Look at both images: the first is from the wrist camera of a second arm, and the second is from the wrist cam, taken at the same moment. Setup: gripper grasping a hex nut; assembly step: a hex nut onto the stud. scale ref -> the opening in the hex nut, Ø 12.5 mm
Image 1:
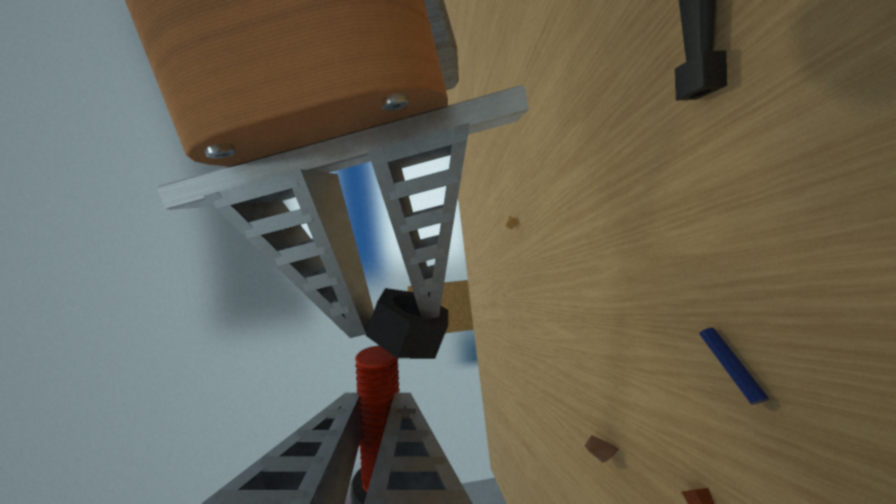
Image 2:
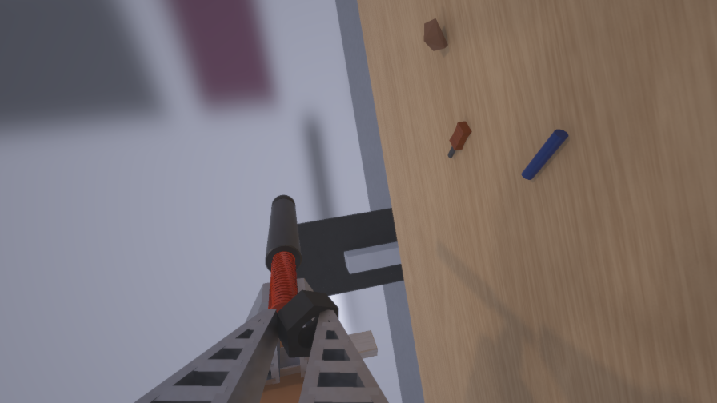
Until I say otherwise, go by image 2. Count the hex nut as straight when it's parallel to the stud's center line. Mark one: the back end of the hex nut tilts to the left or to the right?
right

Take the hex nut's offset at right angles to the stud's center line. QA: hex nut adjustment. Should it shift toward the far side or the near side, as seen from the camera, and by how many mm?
Far side, 2 mm

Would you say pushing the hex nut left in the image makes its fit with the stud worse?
No

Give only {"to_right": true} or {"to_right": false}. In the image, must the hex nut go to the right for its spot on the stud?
{"to_right": false}
